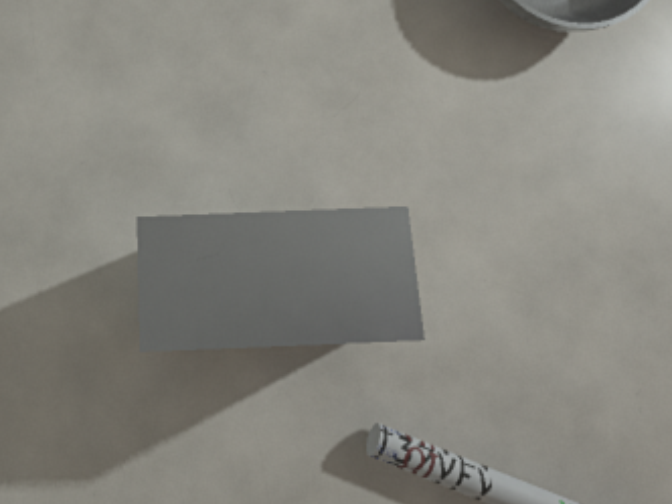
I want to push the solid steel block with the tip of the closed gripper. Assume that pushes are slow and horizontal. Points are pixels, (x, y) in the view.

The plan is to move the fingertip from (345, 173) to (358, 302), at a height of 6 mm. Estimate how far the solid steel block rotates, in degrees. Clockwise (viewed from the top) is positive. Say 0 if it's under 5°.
34
